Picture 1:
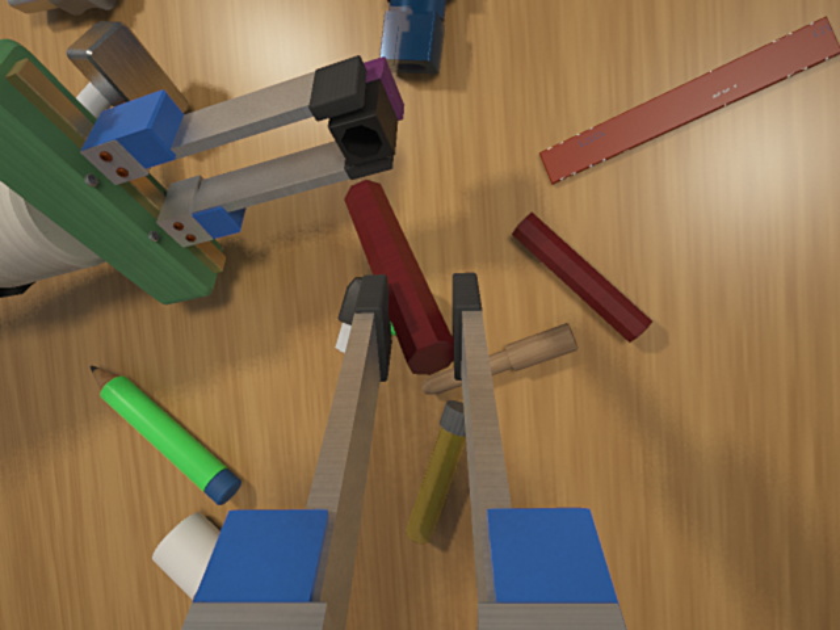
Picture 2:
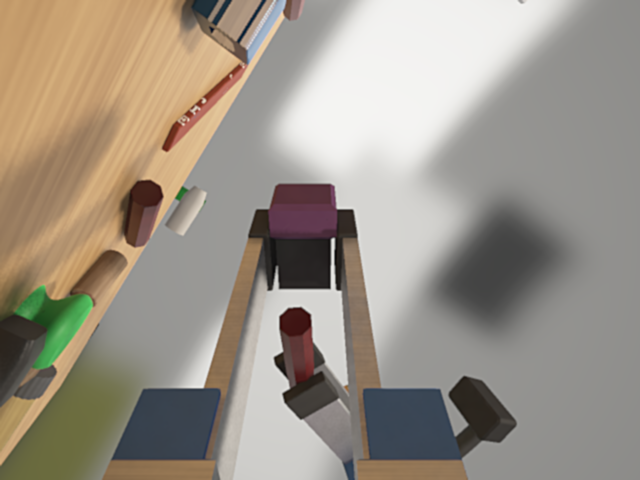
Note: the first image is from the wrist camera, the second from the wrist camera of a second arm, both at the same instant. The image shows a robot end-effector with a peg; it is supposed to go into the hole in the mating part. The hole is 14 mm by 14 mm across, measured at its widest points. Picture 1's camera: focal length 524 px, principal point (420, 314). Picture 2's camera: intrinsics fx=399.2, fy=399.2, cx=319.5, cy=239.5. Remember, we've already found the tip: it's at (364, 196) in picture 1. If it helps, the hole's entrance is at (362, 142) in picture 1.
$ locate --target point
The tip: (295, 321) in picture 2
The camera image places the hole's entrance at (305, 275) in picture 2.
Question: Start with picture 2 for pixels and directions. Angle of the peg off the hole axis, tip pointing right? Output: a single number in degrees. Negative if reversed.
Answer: -2
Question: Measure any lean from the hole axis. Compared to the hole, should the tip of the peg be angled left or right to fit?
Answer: Right.
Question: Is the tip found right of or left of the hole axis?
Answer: left
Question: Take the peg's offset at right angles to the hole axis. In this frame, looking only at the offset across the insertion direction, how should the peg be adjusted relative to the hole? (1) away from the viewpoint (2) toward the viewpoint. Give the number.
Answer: 2
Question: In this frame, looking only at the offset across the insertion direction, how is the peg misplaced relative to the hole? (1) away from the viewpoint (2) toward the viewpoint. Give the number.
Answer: 1
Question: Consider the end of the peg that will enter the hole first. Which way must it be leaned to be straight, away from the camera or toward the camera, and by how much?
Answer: Away from the camera, 21°
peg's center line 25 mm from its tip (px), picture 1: (384, 243)
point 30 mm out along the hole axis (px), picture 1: (353, 202)
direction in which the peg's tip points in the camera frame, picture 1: [-0.31, -0.73, 0.61]
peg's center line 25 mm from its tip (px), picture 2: (298, 347)
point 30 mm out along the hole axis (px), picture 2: (306, 335)
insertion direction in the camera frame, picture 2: [0.00, -0.88, -0.48]
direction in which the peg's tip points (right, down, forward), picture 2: [0.00, -0.64, -0.77]
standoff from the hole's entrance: 0.023 m
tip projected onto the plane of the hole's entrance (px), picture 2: (293, 273)
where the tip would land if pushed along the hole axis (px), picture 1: (370, 151)
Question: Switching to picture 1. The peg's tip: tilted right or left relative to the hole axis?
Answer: left
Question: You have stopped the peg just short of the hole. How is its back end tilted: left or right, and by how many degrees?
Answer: Right, 18°
